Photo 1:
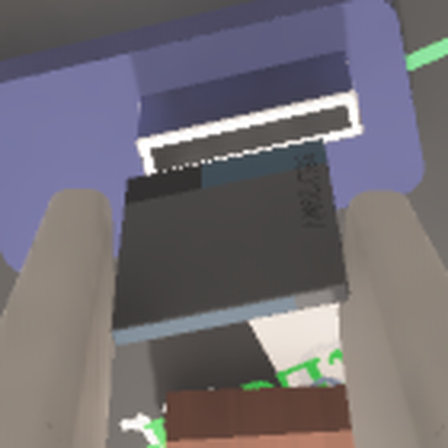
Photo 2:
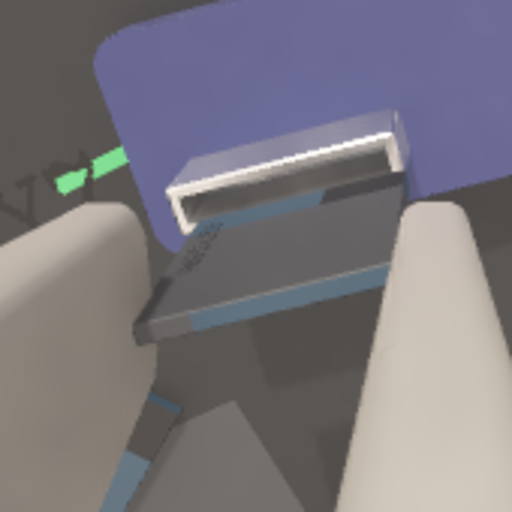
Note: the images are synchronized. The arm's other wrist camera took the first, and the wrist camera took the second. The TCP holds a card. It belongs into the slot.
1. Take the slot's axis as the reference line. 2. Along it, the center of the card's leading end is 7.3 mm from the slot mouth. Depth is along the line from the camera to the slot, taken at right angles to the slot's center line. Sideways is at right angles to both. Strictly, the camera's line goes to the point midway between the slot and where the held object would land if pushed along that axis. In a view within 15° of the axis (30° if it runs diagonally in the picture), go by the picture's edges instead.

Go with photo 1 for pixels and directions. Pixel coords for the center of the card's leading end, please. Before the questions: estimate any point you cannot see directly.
(226, 164)
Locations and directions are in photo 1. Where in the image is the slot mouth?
(249, 138)
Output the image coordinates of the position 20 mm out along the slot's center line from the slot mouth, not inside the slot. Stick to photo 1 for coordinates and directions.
(256, 216)
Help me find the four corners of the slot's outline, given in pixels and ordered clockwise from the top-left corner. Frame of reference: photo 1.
(147, 148), (347, 103), (352, 128), (155, 172)
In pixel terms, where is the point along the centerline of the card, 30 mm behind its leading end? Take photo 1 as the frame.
(229, 304)
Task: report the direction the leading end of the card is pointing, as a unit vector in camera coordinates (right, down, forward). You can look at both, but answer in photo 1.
[0.00, -0.53, 0.85]
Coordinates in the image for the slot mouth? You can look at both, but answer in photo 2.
(285, 185)
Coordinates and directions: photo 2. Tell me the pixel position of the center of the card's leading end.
(304, 203)
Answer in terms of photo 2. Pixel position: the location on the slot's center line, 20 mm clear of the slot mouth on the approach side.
(259, 240)
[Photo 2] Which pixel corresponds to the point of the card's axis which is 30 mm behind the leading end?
(267, 297)
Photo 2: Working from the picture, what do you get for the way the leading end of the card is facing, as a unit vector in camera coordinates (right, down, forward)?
[-0.02, -0.35, 0.94]
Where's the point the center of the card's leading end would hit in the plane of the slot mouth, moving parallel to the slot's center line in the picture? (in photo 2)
(311, 185)
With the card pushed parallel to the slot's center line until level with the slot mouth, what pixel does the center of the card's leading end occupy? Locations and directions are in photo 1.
(224, 138)
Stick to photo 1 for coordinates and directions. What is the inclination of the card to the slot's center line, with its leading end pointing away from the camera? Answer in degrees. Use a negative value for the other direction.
-1
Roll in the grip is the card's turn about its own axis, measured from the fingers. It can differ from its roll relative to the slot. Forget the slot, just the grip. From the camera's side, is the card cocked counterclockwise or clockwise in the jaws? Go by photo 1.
counterclockwise
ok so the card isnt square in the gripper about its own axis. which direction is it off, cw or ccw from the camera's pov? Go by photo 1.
ccw
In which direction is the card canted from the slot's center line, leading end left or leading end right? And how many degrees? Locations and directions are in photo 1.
right, 1°
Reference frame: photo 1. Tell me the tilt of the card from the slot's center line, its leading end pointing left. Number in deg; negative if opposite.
-1
